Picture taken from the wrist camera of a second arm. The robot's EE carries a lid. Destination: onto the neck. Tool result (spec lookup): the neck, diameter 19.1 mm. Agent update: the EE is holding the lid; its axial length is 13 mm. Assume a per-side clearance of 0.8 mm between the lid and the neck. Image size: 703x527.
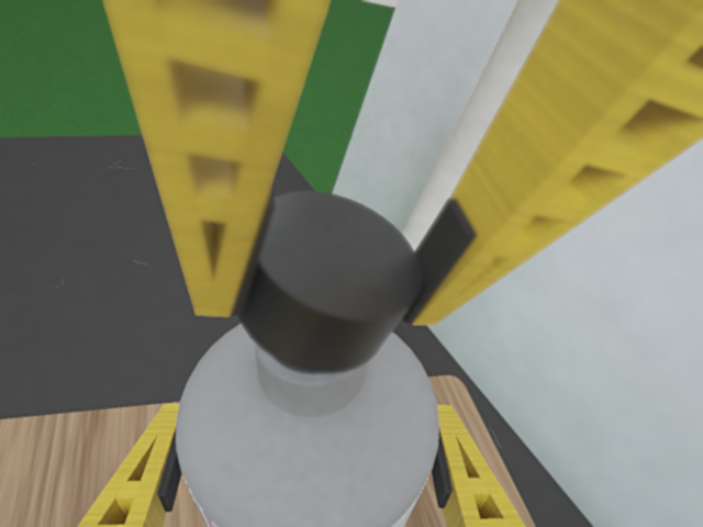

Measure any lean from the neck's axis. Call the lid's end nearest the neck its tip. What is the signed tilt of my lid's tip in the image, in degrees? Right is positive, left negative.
-15.8°
